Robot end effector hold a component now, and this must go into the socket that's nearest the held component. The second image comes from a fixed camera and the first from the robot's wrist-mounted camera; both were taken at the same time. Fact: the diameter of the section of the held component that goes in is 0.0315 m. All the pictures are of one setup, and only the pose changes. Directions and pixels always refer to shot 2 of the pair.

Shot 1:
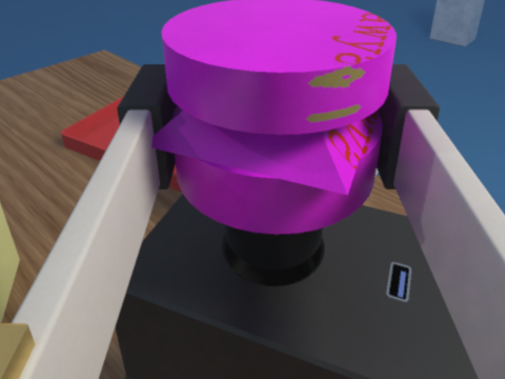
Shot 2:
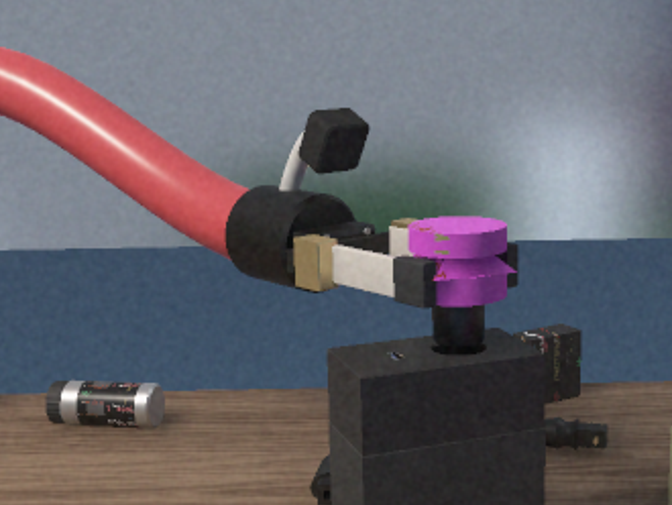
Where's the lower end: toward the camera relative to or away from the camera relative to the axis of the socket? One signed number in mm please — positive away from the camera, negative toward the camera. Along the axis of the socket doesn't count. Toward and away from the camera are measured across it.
0.0
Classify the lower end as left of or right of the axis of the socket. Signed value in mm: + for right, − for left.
0.0

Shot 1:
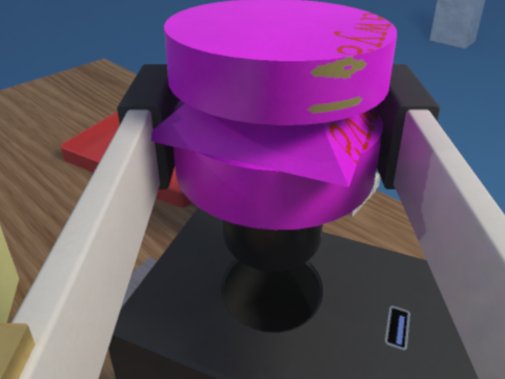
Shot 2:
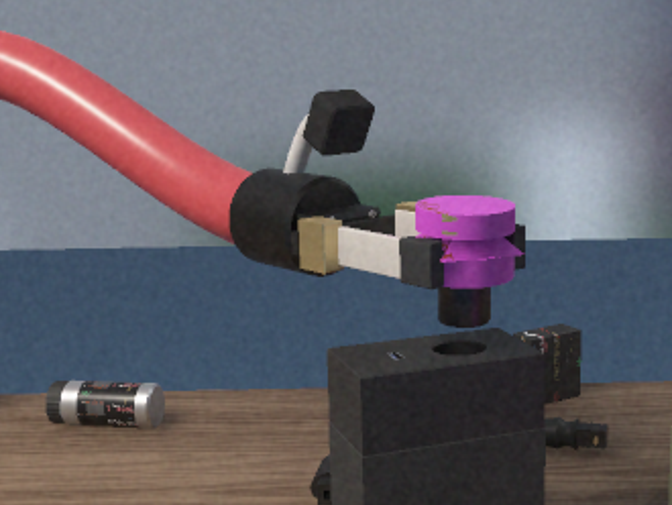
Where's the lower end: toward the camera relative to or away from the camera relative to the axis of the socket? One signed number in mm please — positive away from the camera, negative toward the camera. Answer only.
-3.1
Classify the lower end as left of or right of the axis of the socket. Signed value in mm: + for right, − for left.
3.2

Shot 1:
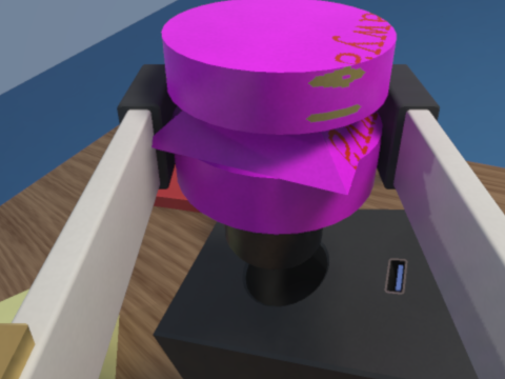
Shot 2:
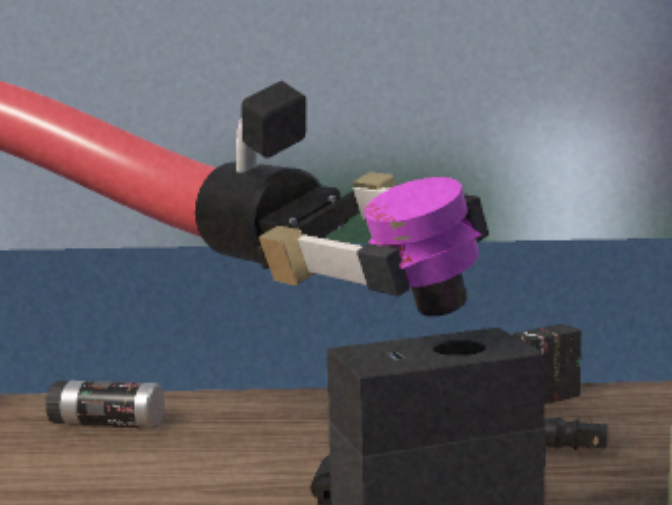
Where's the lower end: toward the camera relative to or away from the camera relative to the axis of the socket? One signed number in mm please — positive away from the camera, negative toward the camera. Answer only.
4.6
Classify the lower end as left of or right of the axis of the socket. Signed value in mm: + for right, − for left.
-9.3

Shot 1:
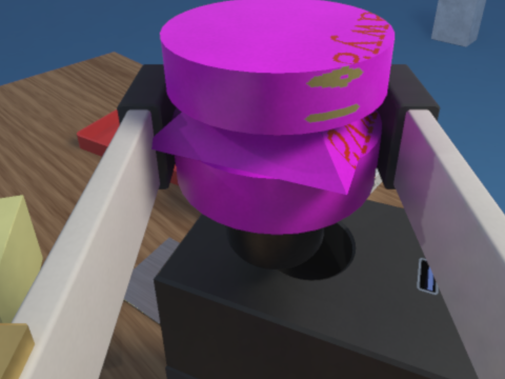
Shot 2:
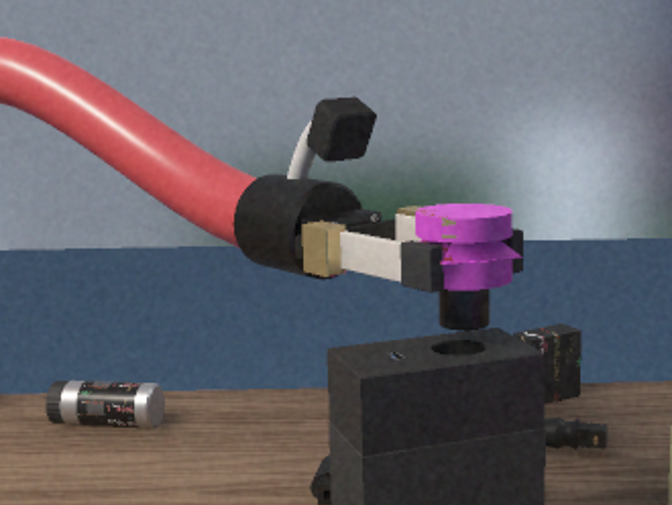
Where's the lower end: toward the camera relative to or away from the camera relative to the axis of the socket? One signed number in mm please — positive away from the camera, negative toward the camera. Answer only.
13.4
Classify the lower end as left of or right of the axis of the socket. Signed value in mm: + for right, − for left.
3.5
